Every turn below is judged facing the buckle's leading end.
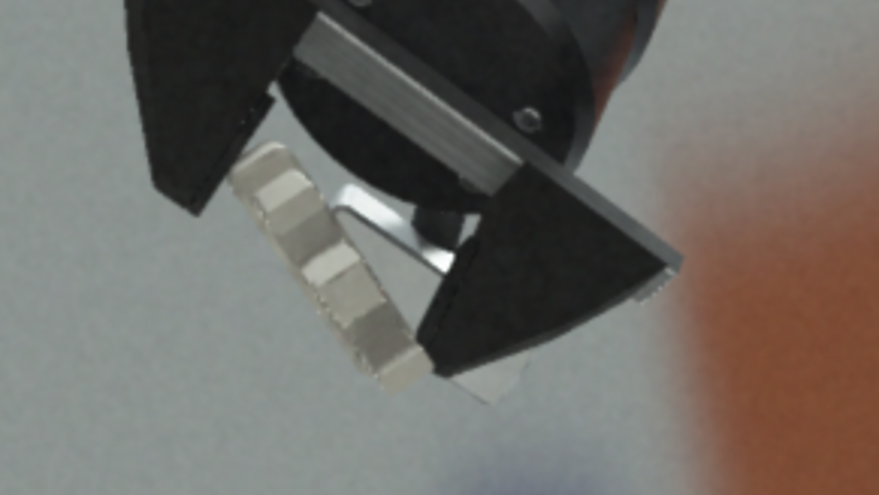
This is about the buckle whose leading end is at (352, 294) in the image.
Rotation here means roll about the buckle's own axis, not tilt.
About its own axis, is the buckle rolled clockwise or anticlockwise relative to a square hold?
clockwise
